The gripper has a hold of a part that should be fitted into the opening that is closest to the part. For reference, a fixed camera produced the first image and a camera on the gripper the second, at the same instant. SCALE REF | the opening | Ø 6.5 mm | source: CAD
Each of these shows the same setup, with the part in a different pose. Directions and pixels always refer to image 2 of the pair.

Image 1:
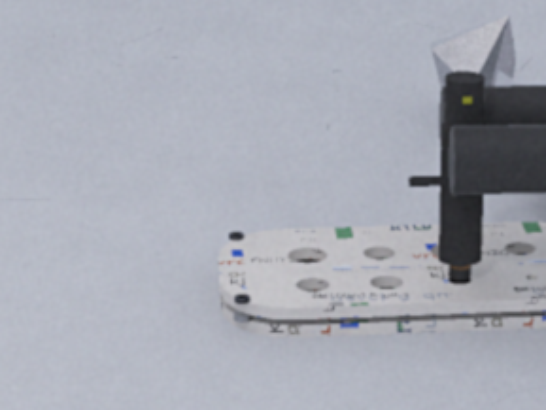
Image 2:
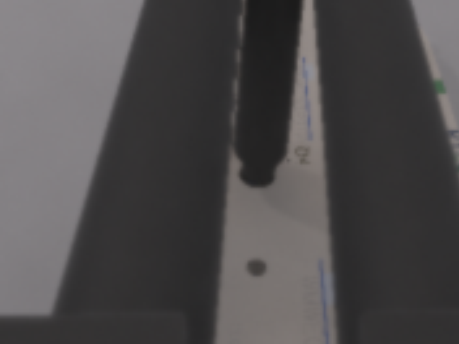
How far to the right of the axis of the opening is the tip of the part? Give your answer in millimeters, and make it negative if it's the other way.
0.1
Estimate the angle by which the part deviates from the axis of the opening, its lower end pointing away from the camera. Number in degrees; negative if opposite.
0
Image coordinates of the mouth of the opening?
(257, 174)
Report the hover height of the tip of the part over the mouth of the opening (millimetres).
0.9 mm

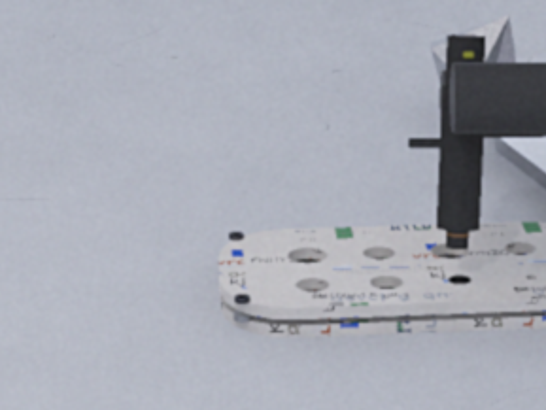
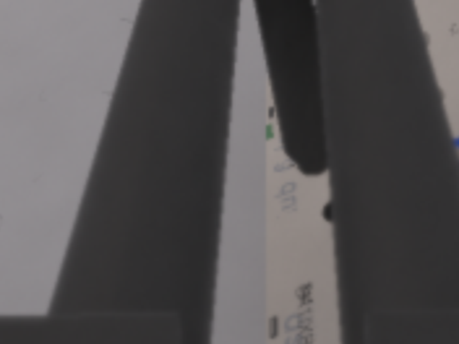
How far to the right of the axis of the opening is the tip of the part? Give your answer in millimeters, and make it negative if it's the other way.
-0.3
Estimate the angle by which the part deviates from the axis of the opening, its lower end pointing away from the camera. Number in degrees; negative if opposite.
7
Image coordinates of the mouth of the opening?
(338, 208)
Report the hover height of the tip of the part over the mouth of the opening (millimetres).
9.8 mm

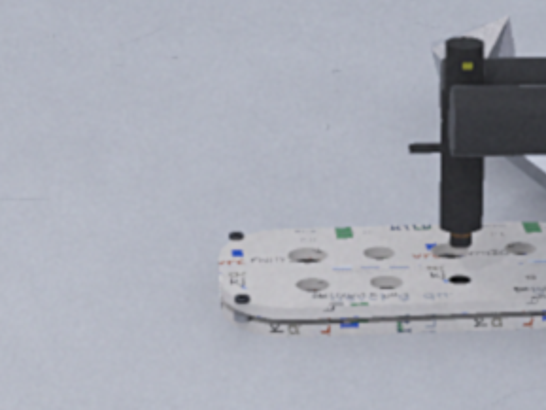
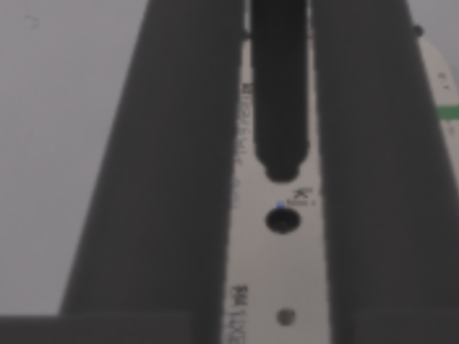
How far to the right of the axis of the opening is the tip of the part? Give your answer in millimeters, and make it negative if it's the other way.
0.0
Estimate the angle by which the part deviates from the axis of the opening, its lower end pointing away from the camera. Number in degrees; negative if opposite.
0
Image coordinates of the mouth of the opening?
(283, 220)
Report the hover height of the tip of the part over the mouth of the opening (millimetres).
10.5 mm

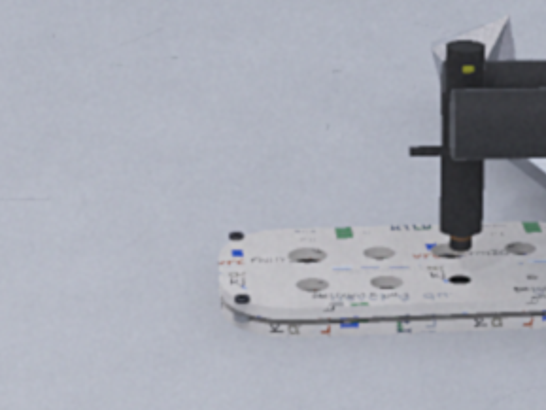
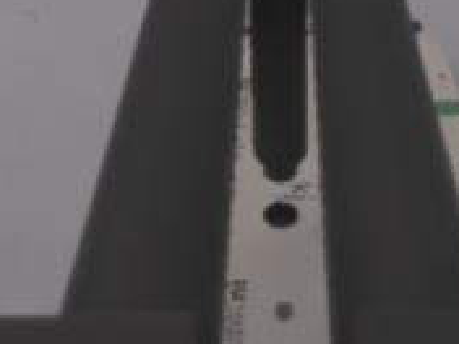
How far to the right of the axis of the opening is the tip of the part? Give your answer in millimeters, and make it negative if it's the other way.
0.0
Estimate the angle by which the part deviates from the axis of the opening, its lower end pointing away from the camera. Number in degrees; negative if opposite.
0
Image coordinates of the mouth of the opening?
(281, 214)
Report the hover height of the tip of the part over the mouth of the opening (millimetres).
9.6 mm

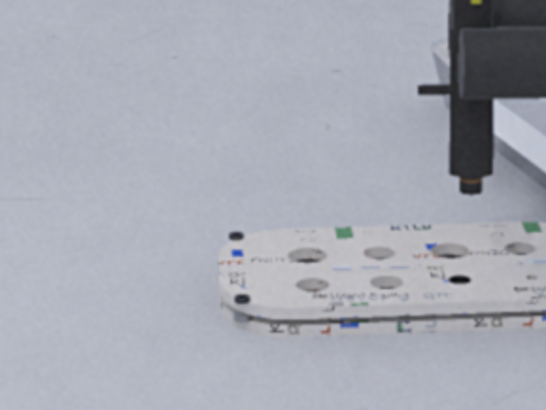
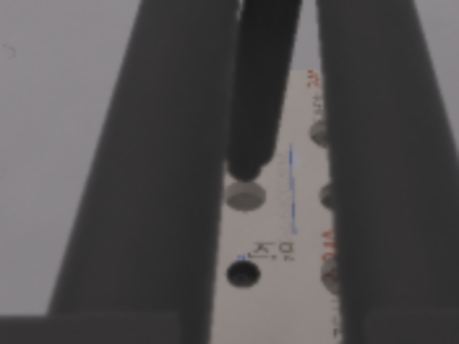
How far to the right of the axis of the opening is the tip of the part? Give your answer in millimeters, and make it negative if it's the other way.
-0.6
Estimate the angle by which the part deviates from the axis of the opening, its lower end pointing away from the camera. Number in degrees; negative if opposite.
0
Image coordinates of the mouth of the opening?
(243, 274)
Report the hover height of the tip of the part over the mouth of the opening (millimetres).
25.9 mm
